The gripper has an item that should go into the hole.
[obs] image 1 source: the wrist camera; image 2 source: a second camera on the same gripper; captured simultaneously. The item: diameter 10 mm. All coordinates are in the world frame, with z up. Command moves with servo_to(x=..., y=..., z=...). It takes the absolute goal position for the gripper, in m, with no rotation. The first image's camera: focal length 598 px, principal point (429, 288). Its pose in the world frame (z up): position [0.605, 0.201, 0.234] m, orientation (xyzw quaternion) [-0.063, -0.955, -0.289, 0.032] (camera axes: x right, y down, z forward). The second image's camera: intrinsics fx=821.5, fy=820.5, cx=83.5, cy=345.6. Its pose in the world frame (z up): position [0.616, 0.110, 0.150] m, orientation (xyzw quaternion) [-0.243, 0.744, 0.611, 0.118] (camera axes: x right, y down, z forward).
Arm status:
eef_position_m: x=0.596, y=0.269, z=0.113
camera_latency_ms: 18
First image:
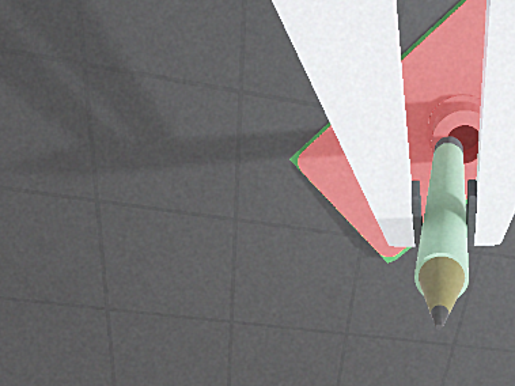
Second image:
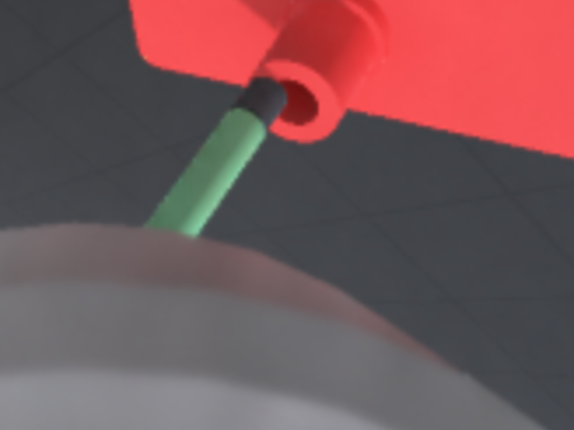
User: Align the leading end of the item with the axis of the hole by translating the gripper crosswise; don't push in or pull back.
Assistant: servo_to(x=0.590, y=0.268, z=0.113)
